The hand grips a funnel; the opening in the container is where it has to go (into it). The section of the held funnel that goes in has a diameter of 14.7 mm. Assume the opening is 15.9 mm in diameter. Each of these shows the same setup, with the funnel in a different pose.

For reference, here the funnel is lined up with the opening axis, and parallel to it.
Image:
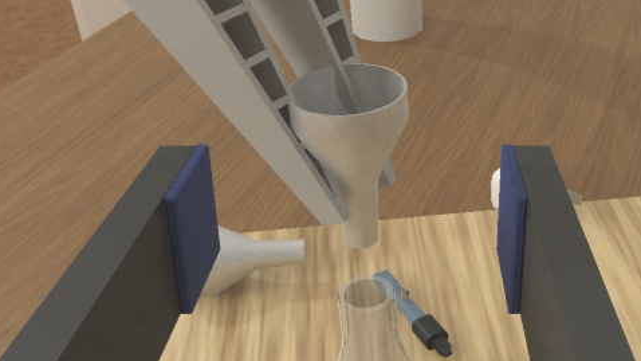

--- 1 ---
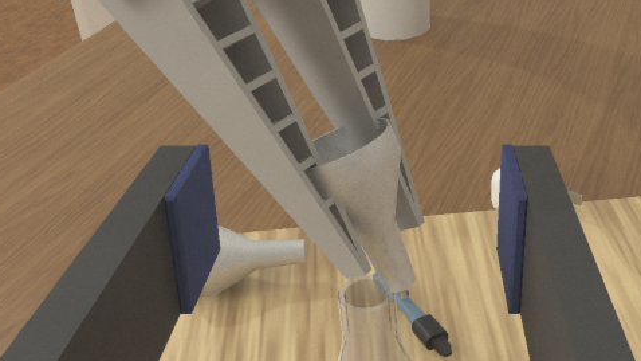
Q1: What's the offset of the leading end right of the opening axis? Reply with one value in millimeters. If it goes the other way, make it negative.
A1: 12.4

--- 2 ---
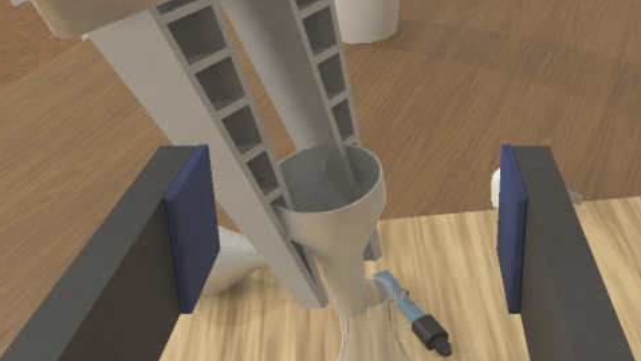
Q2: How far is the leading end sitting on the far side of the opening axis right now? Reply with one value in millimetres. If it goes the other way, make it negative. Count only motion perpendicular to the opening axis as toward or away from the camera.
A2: -6.9
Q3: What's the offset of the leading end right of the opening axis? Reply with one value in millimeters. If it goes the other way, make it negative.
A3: -5.7

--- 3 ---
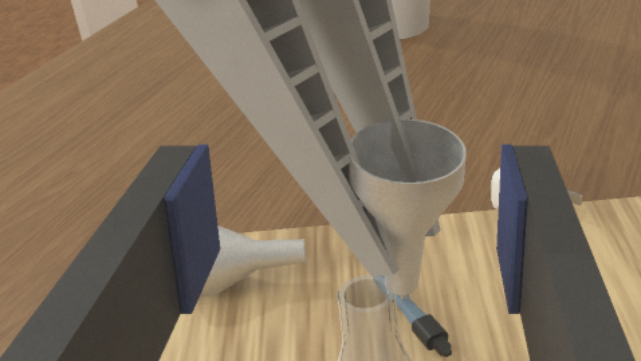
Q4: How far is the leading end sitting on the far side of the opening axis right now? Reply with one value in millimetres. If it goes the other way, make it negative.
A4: -3.0
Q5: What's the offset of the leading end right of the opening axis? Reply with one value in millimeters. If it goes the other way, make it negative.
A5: 12.7

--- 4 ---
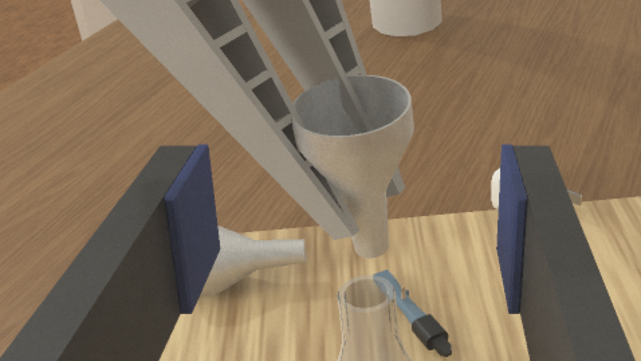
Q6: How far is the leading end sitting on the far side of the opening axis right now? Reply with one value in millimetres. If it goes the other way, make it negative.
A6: -1.3
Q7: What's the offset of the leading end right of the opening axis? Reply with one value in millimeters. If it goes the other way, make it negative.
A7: 3.4
